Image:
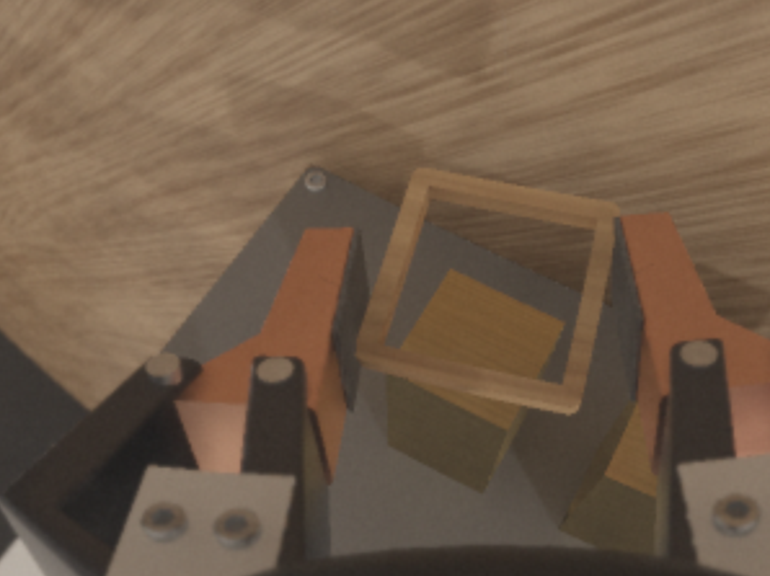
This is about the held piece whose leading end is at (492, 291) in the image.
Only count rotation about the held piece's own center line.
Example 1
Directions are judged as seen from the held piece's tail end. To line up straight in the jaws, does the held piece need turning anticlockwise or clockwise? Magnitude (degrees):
anticlockwise, 15°
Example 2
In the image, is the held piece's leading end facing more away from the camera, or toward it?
away
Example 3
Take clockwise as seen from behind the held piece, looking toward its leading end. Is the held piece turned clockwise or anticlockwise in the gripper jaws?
clockwise
